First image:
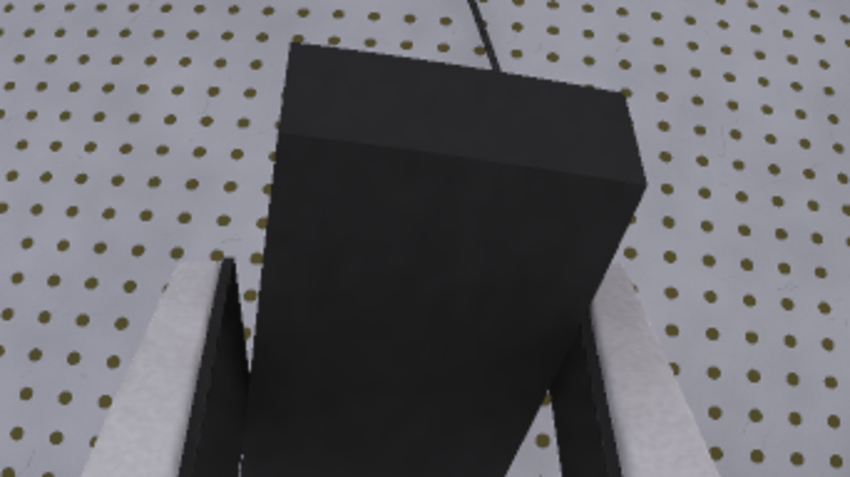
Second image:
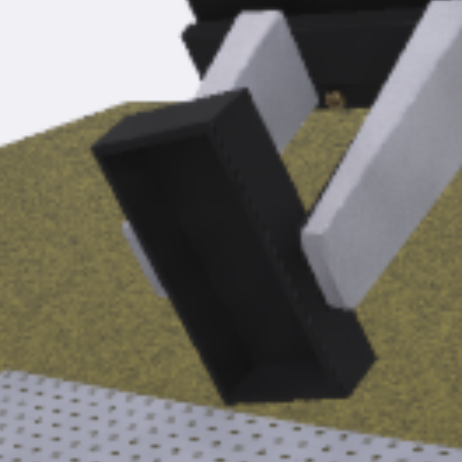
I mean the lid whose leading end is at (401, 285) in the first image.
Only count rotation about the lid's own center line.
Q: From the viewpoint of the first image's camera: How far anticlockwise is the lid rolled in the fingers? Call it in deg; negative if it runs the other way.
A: -10.2

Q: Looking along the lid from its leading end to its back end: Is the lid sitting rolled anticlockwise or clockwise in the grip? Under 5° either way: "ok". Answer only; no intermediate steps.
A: anticlockwise

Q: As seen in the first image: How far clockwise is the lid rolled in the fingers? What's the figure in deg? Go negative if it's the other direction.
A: +10.2

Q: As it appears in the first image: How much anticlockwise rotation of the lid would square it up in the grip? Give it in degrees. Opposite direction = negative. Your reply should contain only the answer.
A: +10.2
